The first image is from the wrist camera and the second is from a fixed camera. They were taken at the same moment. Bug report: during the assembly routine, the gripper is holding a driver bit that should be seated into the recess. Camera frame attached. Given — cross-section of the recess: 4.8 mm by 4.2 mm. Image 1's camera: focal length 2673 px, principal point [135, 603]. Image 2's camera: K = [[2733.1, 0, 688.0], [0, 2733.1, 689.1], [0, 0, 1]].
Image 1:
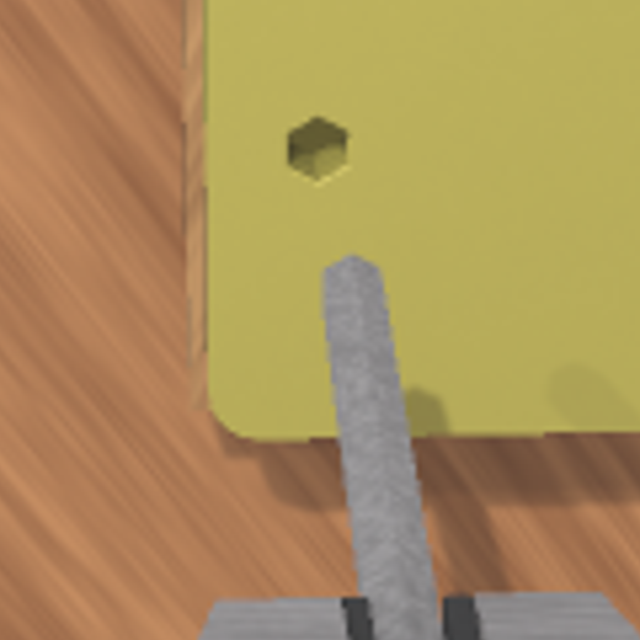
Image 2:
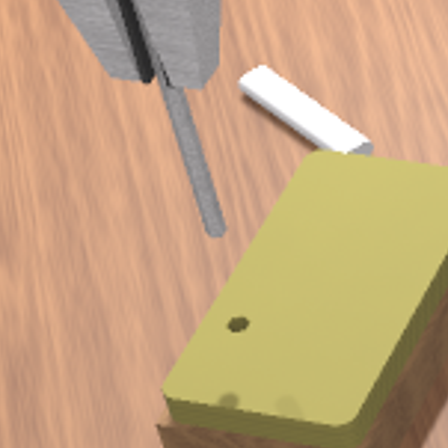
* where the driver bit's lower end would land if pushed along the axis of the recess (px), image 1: [327, 134]

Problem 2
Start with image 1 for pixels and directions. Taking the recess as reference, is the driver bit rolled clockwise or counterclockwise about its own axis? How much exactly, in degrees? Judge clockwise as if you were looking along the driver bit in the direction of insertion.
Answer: 0.0°

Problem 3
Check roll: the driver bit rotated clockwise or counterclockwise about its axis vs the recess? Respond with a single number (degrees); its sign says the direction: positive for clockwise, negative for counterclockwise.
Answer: 0.0
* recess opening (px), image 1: [318, 151]
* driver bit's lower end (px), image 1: [350, 282]
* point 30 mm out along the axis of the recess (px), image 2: [204, 210]
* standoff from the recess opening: 23.5 mm
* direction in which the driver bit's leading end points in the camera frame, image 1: [0.00, -0.56, 0.83]
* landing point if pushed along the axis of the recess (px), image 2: [243, 320]

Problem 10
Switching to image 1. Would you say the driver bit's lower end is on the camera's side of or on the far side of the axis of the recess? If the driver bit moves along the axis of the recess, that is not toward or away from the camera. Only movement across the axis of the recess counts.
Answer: camera's side

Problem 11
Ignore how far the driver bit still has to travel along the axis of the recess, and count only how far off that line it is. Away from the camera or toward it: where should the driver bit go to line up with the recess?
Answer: Away from it
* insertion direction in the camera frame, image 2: [0.10, 0.64, 0.76]
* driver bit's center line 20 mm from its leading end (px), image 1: [375, 445]
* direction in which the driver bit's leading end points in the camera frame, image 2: [0.10, 0.63, 0.77]
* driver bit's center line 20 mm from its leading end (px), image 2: [192, 153]
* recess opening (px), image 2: [238, 324]
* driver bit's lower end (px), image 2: [217, 232]
